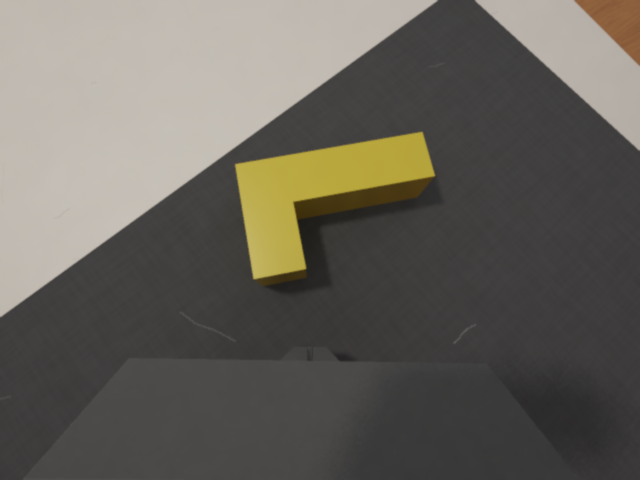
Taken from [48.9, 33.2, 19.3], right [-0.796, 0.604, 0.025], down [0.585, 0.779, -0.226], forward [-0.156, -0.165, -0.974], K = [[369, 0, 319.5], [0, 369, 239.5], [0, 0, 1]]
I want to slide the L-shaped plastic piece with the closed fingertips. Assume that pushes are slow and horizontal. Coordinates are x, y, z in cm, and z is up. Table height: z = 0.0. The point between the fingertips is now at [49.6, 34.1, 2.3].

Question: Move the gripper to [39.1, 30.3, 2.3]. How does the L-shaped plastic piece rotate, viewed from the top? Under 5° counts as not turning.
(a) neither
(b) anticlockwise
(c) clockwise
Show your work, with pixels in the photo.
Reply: The push goes from [309, 352] to [431, 156].
In the photo, it goes mostly up.
The center of mass is at [319, 198]. Projected to the push's height, it's at [319, 192].
The push's line passes right of the center of mass.
Pushing up, right of the center of mass, turns it counterclockwise.
Answer: b
